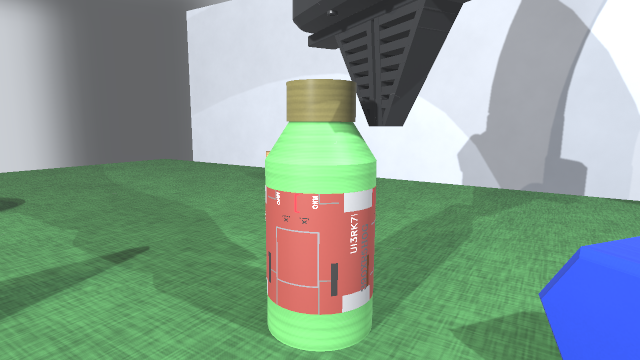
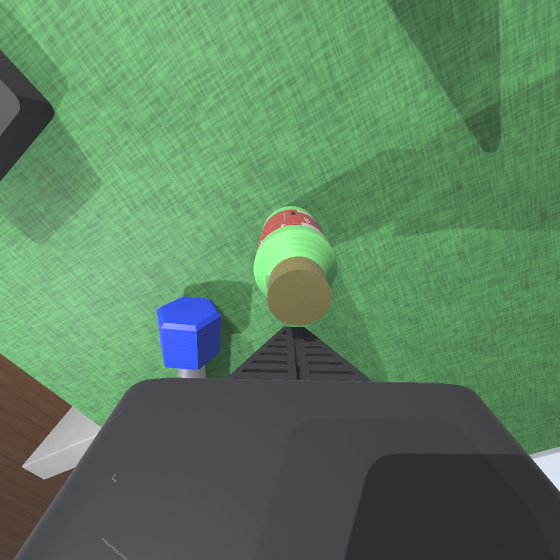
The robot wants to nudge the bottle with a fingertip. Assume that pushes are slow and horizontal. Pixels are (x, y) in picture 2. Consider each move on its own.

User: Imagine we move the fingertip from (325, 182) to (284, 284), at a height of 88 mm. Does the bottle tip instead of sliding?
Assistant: Yes

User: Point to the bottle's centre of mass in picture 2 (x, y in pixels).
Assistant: (293, 253)

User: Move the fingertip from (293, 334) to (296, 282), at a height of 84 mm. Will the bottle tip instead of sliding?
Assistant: Yes
